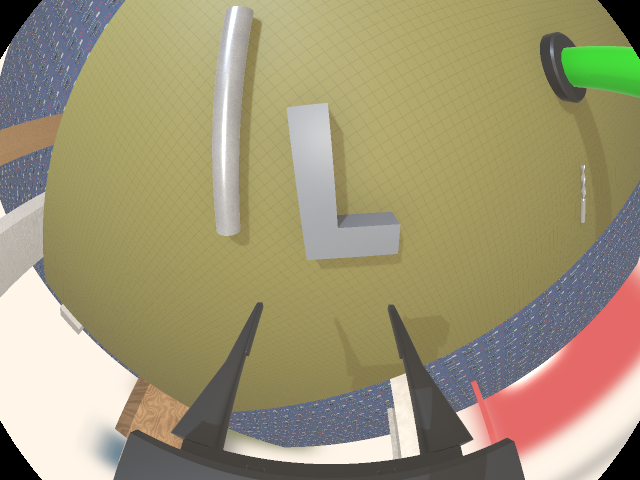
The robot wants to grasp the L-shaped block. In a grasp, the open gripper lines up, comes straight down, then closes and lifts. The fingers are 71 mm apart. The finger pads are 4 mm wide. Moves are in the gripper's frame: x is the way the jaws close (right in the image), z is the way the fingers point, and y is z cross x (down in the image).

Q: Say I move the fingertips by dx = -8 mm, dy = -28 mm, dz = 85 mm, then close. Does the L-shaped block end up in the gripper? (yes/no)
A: yes

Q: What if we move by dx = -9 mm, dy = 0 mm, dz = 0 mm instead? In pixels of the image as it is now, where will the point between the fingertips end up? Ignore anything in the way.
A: (310, 306)

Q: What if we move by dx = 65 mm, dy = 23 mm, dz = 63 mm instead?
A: (401, 272)

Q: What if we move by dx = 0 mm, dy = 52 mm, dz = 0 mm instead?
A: (324, 356)

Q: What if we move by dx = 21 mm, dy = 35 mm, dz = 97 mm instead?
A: (347, 262)

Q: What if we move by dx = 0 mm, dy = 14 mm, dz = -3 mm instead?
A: (325, 327)

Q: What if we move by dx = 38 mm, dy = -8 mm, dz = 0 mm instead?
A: (394, 296)

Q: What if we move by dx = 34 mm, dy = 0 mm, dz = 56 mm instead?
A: (371, 254)

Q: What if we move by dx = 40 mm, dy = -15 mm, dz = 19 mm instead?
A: (393, 266)
